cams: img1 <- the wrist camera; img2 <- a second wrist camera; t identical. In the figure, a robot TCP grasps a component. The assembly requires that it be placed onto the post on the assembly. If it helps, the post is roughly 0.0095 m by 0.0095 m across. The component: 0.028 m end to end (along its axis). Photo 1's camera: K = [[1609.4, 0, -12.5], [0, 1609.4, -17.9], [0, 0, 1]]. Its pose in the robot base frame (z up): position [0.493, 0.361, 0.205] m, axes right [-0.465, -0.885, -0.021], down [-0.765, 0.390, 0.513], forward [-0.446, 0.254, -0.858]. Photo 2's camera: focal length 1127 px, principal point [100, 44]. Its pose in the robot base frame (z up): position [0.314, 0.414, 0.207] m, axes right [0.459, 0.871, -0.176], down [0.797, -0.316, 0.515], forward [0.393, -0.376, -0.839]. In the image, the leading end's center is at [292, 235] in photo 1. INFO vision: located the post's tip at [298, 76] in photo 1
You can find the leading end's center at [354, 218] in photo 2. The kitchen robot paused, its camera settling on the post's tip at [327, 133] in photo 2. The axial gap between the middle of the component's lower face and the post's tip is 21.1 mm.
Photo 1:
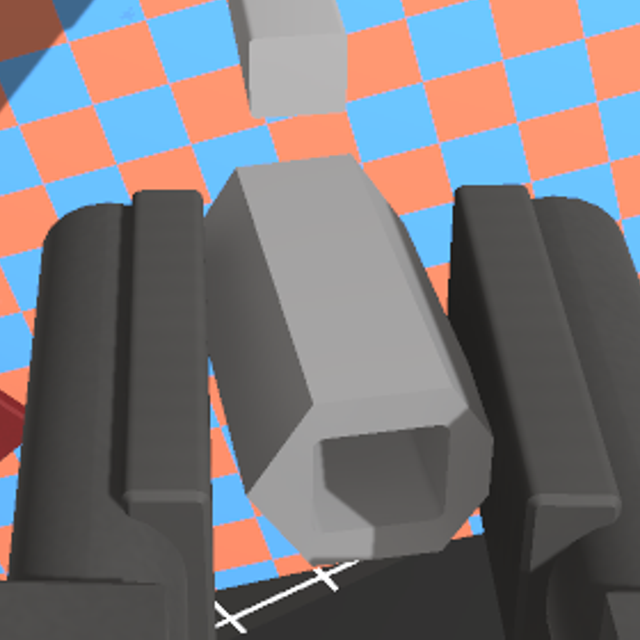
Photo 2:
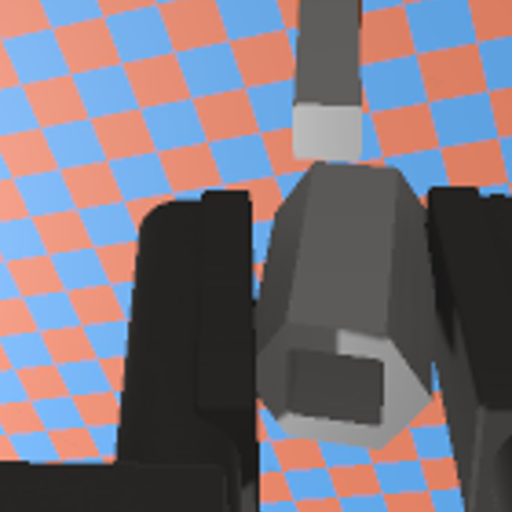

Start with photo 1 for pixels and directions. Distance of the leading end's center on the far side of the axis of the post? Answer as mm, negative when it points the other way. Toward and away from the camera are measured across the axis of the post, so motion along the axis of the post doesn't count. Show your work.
Photo 1: leading end at [292, 235], post at [298, 76]
Photo 2: leading end at [354, 218], post at [327, 133]
Let g be the gap along the axis, d the offset away from photo 1's camera, and s the offset to the right in photo 1
s ≈ -3.9 mm
In photo 1 it looks 13.4 mm out along the axis: 0.58 g + 0.82 d + 0.02 s = 13.4
In photo 2 it looks 10.4 mm out along the axis: 0.58 g - 0.8 d + 0.15 s = 10.4
Solving: g = 21.1 mm, d = 1.5 mm
Answer: 1.5
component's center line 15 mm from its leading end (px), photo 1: [335, 356]
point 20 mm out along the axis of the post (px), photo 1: [331, 205]
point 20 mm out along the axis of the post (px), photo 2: [326, 224]
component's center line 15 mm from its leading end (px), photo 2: [344, 302]
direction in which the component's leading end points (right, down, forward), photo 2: [0.26, -0.51, 0.82]
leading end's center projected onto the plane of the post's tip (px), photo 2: [352, 120]
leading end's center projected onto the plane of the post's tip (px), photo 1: [262, 97]

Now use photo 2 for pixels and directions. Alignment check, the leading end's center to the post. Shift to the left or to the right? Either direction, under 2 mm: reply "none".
left

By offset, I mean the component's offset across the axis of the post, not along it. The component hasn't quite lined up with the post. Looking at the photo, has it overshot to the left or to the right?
It has overshot to the right.
